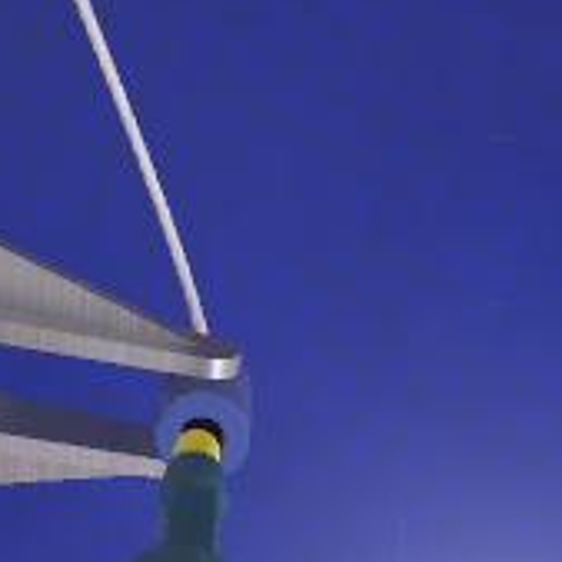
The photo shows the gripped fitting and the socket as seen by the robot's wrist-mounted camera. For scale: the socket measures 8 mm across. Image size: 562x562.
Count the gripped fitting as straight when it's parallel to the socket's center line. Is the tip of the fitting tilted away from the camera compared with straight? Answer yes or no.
yes
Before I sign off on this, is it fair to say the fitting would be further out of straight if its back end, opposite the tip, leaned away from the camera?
No
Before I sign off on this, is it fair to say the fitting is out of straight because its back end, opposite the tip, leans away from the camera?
No
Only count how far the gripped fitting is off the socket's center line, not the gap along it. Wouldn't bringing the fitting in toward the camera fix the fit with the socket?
No
